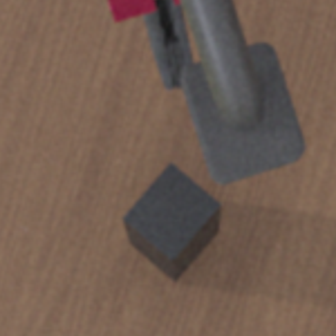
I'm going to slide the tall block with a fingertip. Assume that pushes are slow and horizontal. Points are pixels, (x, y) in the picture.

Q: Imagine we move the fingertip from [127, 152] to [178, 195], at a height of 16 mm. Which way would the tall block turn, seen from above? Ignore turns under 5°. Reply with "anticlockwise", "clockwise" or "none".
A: clockwise
